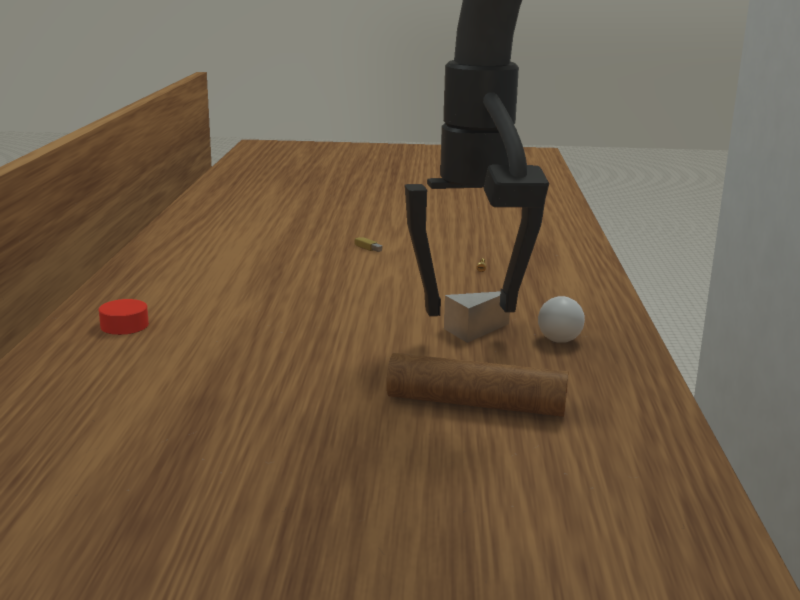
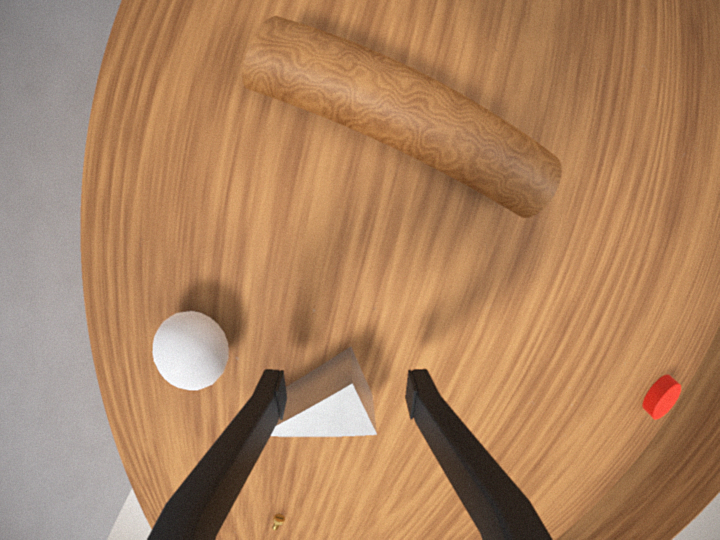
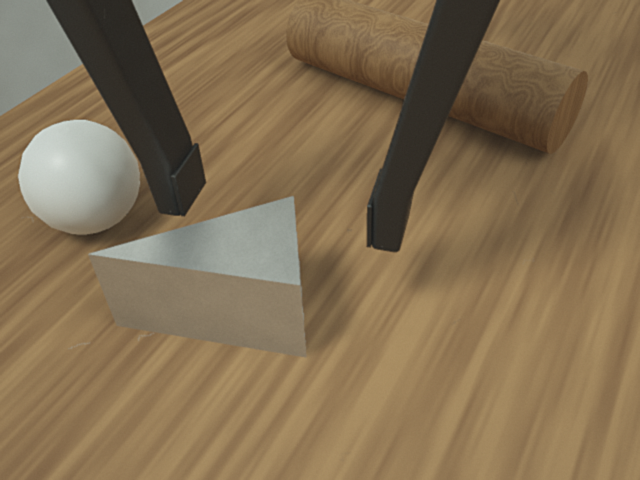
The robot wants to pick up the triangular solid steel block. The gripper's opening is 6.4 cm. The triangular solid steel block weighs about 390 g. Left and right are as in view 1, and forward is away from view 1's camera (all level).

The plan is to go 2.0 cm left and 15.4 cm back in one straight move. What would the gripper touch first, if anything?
The rod
